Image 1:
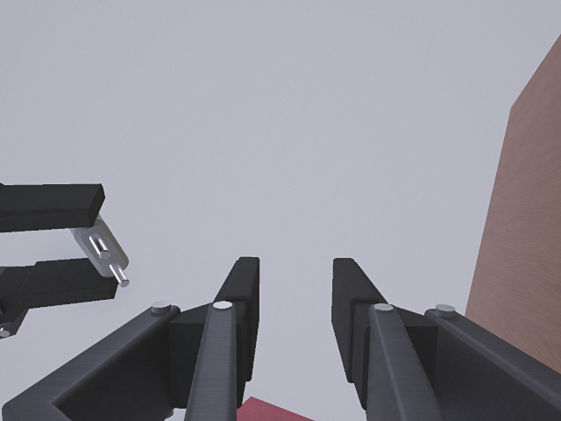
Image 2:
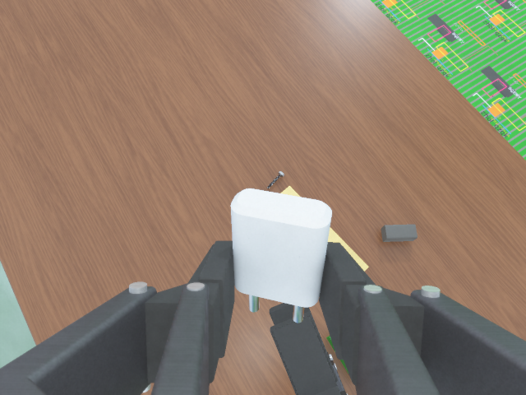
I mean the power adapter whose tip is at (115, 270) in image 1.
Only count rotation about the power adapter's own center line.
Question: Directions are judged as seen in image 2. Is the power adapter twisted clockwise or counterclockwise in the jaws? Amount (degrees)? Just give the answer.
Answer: 14.9° clockwise
